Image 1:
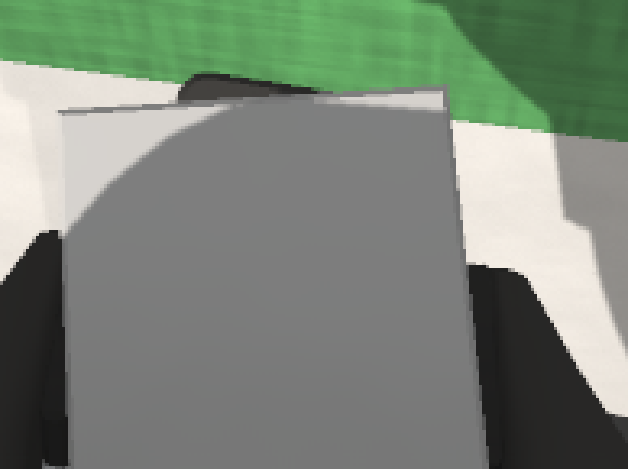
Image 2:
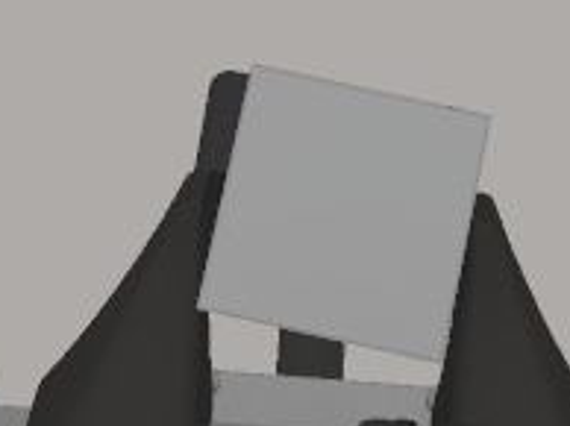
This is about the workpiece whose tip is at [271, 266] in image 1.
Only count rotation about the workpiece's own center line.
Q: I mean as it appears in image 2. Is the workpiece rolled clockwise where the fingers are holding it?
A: Yes

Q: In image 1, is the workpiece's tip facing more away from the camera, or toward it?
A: Away

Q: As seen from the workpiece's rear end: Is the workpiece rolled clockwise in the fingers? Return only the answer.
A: No

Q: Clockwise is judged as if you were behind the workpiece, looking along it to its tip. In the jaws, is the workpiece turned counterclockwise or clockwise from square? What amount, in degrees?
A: Counterclockwise, 8.0 degrees

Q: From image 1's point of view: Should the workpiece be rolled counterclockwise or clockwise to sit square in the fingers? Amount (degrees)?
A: Clockwise, 8.0 degrees
